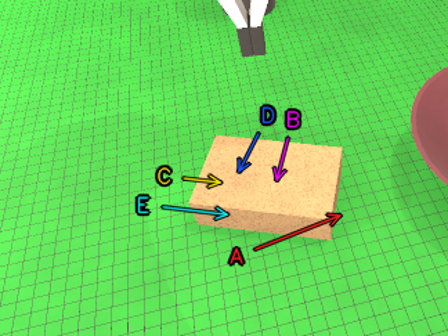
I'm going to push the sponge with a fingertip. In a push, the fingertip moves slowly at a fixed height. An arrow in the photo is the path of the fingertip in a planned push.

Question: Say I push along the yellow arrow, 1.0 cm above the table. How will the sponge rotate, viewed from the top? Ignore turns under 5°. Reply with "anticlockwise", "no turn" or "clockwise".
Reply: no turn
